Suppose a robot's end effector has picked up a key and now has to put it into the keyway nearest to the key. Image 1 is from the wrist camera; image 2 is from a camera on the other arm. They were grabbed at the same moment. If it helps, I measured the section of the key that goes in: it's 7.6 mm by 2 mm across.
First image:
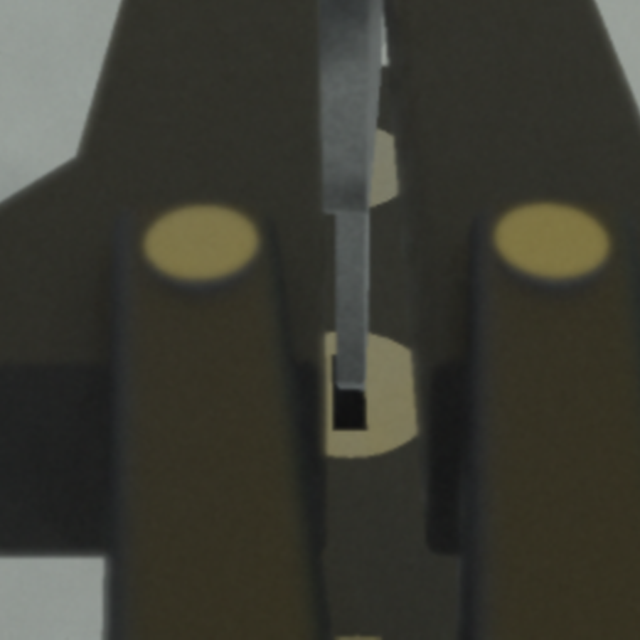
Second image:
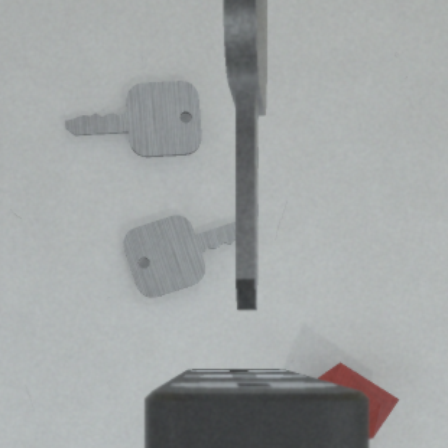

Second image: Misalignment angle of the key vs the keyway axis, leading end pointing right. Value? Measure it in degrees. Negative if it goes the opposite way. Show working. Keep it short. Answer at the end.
Leading end at (247, 310)
30 mm back along its center line: (247, 15)
If it were straight, that would be at (247, 15)
The difference has a component of 0.0 px right
At about 9.82 px/mm, that's 0.0 / 9.82 = 0.0 mm
Its back end leans asin(0.0 / 30) = 0° that way
Answer: 0
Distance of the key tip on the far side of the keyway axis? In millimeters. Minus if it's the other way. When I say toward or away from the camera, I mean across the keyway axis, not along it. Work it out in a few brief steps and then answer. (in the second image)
The second image: leading end at (247, 310), keyway at (244, 376)
The first image: leading end at (352, 377), keyway at (348, 392)
Let g be the gap along the axis, d the offset away from the second image's camera, and s the offset to the right in the second image
s ≈ 0.3 mm
In the second image it looks 6.9 mm out along the axis: 1.0 g + 0.02 d = 6.9
In the first image it looks 1.0 mm out along the axis: 0.73 g + 0.68 d = 1.0
Solving: g = 7.0 mm, d = -6.1 mm
Answer: -6.1
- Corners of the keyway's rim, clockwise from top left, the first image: (331, 354), (364, 354), (367, 431), (332, 431)
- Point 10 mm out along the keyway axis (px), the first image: (349, 290)
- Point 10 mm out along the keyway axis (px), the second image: (244, 285)
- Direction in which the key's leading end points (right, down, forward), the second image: [0.00, 1.00, 0.05]
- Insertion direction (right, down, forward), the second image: [0.00, 1.00, 0.05]
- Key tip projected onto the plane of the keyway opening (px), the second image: (247, 377)
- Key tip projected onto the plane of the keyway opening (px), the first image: (352, 450)
